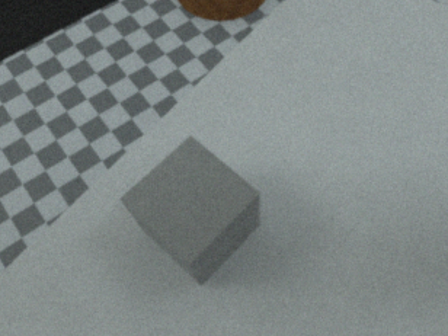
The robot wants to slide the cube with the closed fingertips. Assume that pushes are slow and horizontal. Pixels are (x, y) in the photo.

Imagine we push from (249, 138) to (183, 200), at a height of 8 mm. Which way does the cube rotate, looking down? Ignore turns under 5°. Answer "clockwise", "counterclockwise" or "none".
counterclockwise
